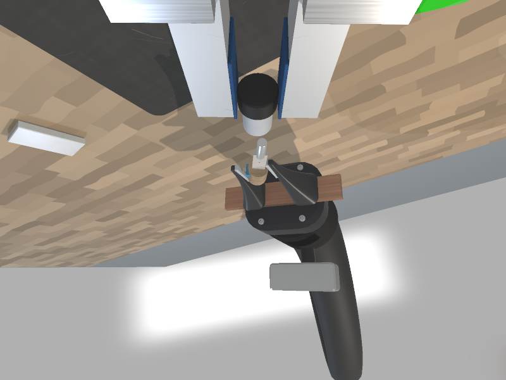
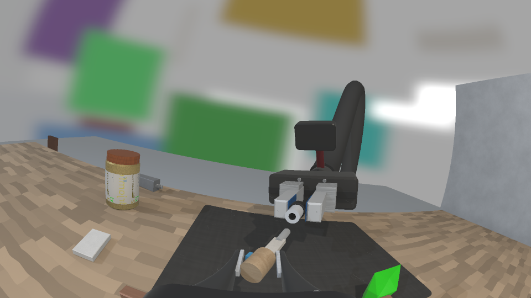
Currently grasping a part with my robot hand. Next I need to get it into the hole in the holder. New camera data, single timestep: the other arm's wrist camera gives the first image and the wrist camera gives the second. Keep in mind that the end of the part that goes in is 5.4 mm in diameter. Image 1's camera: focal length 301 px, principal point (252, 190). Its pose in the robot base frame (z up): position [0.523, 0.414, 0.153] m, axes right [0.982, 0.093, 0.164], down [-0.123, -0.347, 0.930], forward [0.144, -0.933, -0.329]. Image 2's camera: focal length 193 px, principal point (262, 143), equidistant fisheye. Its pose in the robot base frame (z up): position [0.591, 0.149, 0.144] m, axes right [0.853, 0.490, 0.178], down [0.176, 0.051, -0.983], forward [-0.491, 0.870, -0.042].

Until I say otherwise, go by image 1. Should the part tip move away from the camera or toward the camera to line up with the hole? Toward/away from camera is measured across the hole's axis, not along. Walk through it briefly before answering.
Image 1: tip at (262, 142), hole at (257, 123)
Image 2: tip at (287, 231), hole at (292, 216)
Let g be the gap along the axis, d the offset away from image 1's camera, and s the offset to the right in image 1
s ≈ 2.7 mm
In image 1 it looks 9.7 mm out along the axis: 0.52 g - 0.85 d + 0.02 s = 9.7
In image 2 it looks 11.1 mm out along the axis: 0.42 g + 0.75 d - 0.52 s = 11.1
Solving: g = 23.9 mm, d = 3.3 mm
Answer: Toward
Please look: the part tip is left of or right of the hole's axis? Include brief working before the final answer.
Tip at (262, 142), hole at (257, 123)
Gap along the axis ≈ 24.1 mm
Pushed straight in, it lands at (263, 117)
Its miss has a component of 5.9 px right
Scale that way ≈ 2.21 px/mm
Offset = 5.9 / 2.21 = 2.7 mm
Answer: Right
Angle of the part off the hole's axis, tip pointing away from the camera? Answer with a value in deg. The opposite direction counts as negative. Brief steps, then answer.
Tip at (262, 142)
50 mm back along its center line: (257, 174)
If it were straight, that would be at (260, 176)
The difference has a component of 2.5 px away from the camera
At about 1.35 px/mm, that's 2.5 / 1.35 = 1.9 mm
Its tail end leans asin(1.9 / 50) = 2° that way, so its tip points toward the camera
Answer: -2
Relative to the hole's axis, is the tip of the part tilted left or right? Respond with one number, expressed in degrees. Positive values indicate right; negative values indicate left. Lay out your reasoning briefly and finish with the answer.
Tip at (262, 142)
50 mm back along its center line: (257, 174)
If it were straight, that would be at (260, 176)
The difference has a component of 3.4 px left
At about 1.45 px/mm, that's 3.4 / 1.45 = 2.3 mm
Its tail end leans asin(2.3 / 50) = 3° that way, so its tip points right
Answer: 3
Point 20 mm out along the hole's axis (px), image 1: (257, 144)
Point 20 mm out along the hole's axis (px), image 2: (285, 225)
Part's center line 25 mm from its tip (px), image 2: (273, 247)
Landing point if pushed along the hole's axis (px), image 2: (295, 220)
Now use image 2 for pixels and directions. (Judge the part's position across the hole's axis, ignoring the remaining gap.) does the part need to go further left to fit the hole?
yes
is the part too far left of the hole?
no
